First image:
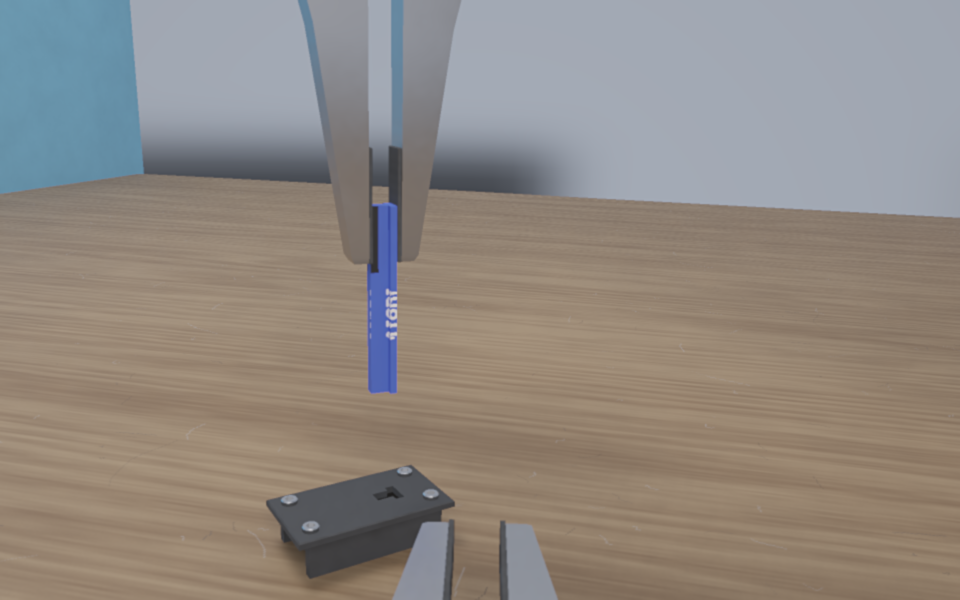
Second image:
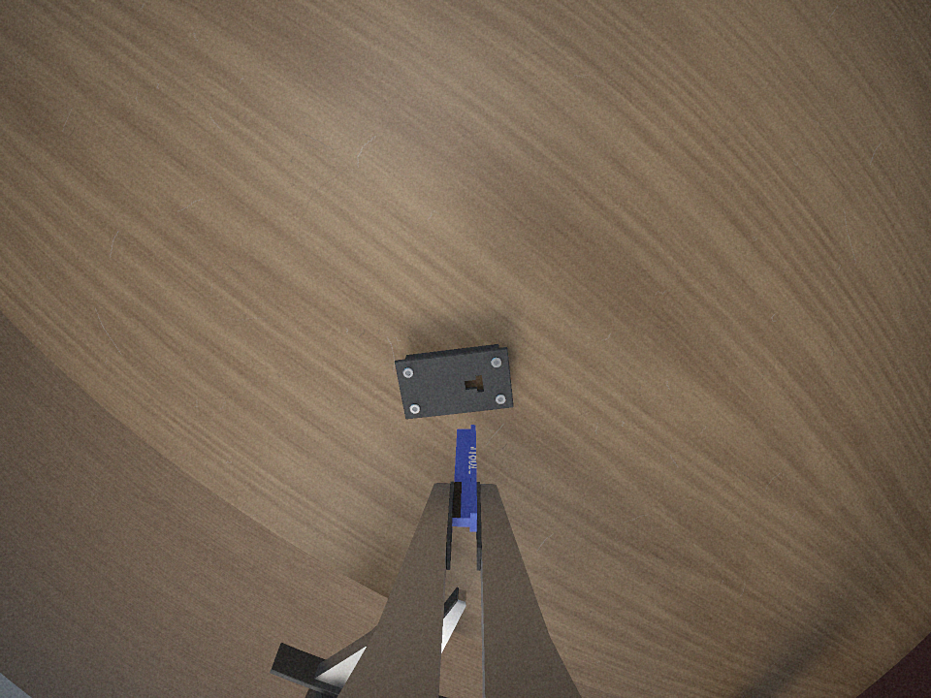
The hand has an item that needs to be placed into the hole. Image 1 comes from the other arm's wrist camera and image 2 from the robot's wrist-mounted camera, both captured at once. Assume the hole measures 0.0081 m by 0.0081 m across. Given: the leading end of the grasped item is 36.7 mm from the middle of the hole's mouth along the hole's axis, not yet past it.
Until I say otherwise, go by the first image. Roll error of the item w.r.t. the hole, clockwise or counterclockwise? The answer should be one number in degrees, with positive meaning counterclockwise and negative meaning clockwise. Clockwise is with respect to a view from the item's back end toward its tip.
-8
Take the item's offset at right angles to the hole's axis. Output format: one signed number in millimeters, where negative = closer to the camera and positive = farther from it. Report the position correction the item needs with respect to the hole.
5.2
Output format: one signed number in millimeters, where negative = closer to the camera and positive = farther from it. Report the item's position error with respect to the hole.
-5.2
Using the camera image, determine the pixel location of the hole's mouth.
(386, 494)
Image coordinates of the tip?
(381, 390)
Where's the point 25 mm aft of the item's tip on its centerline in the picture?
(381, 308)
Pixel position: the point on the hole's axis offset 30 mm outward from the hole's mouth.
(386, 404)
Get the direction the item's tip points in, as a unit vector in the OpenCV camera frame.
[-0.03, 0.97, 0.26]
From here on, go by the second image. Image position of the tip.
(466, 432)
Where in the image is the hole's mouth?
(473, 384)
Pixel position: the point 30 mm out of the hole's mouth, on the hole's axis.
(474, 414)
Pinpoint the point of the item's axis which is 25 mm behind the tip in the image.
(465, 467)
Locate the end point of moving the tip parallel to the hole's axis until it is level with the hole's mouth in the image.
(467, 393)
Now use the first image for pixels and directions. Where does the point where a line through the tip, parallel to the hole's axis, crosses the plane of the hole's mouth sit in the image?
(382, 502)
